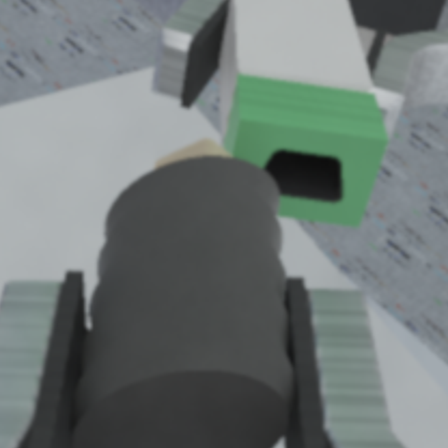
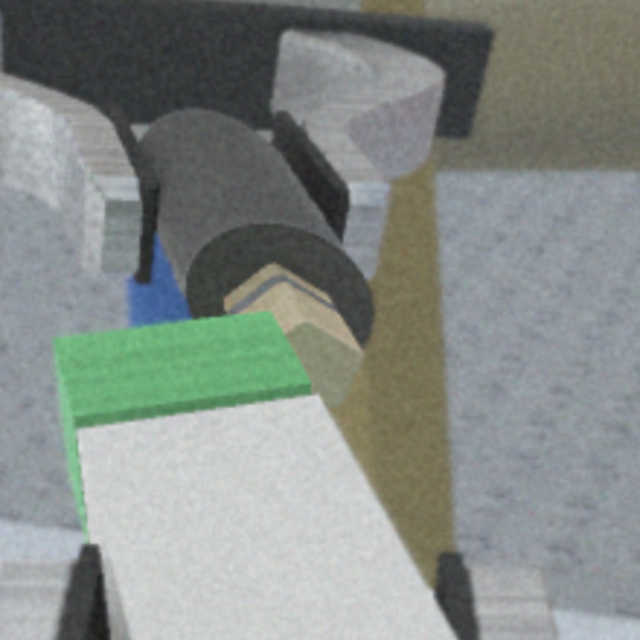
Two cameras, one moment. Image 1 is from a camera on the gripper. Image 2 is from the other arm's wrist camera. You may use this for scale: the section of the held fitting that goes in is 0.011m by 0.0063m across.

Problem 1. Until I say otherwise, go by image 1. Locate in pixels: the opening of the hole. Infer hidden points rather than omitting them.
[302, 175]
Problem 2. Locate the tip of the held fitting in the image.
[193, 166]
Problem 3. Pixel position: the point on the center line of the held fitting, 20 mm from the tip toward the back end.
[187, 272]
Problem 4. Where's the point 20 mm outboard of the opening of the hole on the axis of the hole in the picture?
[317, 282]
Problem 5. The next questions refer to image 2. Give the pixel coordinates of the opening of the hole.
[167, 392]
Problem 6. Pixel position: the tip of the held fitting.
[314, 363]
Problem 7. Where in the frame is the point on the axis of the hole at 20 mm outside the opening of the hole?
[126, 285]
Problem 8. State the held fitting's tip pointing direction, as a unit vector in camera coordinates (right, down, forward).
[0.28, 0.61, -0.74]
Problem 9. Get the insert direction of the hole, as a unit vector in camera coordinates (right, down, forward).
[0.29, 0.60, -0.75]
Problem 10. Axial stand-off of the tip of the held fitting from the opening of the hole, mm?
1.4 mm
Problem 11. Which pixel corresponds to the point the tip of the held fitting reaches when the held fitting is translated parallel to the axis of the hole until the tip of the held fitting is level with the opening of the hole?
[319, 371]
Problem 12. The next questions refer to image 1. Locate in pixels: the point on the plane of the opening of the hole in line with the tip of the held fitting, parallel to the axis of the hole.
[193, 160]
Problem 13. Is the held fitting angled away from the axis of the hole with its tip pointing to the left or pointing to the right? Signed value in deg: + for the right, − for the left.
0
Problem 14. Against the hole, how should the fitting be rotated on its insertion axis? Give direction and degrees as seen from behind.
Clockwise 38°
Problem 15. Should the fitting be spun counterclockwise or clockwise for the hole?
Clockwise
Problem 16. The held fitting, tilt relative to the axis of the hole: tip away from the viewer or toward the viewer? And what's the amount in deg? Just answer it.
1° away
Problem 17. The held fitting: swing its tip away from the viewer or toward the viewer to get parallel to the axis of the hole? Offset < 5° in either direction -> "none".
none
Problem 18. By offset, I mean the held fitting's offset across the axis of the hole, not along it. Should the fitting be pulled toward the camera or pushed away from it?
pushed
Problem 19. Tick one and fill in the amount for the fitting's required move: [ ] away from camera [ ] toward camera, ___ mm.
Away from camera, 3.2 mm
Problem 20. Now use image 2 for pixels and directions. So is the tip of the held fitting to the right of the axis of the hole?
Yes
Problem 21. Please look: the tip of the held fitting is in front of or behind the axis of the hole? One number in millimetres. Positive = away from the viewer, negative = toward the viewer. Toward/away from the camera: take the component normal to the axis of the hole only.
4.9
